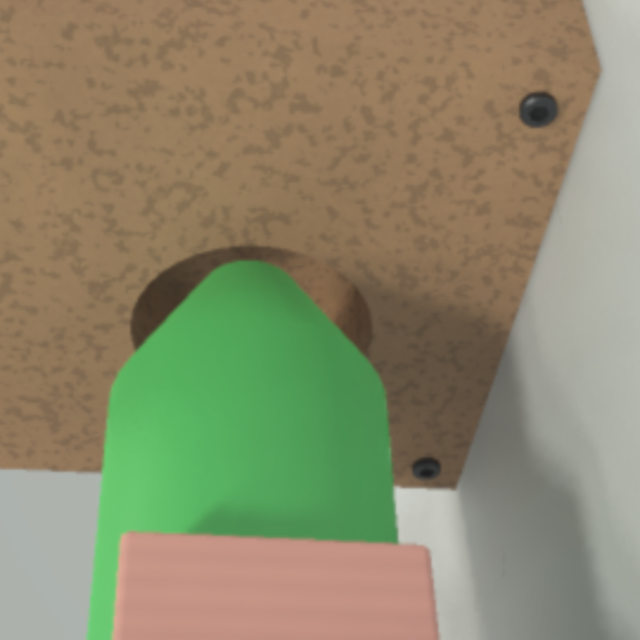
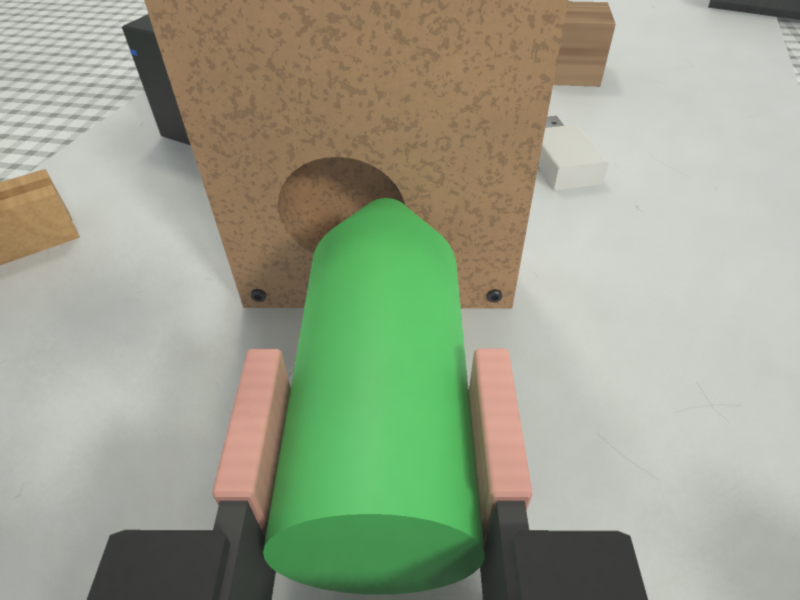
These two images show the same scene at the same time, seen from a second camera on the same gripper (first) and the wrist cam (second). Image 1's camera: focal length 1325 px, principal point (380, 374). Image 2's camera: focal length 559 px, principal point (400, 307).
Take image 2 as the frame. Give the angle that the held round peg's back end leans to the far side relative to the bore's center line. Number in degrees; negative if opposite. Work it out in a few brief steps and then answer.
Tip at (386, 218)
50 mm back along its center line: (379, 402)
If it were straight, that would be at (374, 402)
The difference has a component of 0.1 px to the near side
At about 3.41 px/mm, that's 0.1 / 3.41 = 0.0 mm
Its back end leans asin(0.0 / 50) = 0° that way
Answer: 0
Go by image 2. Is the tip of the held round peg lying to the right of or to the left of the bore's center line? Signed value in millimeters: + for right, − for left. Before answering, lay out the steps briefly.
Tip at (386, 218), bore at (342, 213)
Gap along the axis ≈ 3.9 mm
Pushed straight in, it lands at (386, 208)
Its miss has a component of 43.8 px right
Scale that way ≈ 4.28 px/mm
Offset = 43.8 / 4.28 = 10.2 mm
Answer: 10.2
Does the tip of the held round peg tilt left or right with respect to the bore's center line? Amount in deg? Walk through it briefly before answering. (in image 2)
Tip at (386, 218)
50 mm back along its center line: (379, 402)
If it were straight, that would be at (374, 402)
The difference has a component of 5.3 px right
At about 5.98 px/mm, that's 5.3 / 5.98 = 0.9 mm
Its back end leans asin(0.9 / 50) = 1° that way, so its tip points left
Answer: 1° left
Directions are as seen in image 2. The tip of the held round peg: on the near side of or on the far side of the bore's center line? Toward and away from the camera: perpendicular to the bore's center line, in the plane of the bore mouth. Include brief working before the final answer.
Image 2: tip at (386, 218), bore at (342, 213)
Image 1: tip at (249, 295), bore at (252, 333)
Let g be the gap along the axis, d the offset away from image 2's camera, and s the offset to the right in image 2
s ≈ 10.2 mm
In image 2 it looks -0.5 mm out along the axis: 0.61 g + 0.79 d - 0.05 s = -0.5
In image 1 it looks -0.4 mm across the axis (right is positive): 0.97 d + 0.24 s = -0.4
Solving: g = 3.8 mm, d = -2.9 mm
Answer: Near side
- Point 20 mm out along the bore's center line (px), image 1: (252, 461)
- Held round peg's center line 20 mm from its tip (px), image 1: (248, 427)
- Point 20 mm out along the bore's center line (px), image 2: (333, 270)
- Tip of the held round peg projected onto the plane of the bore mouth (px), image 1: (249, 272)
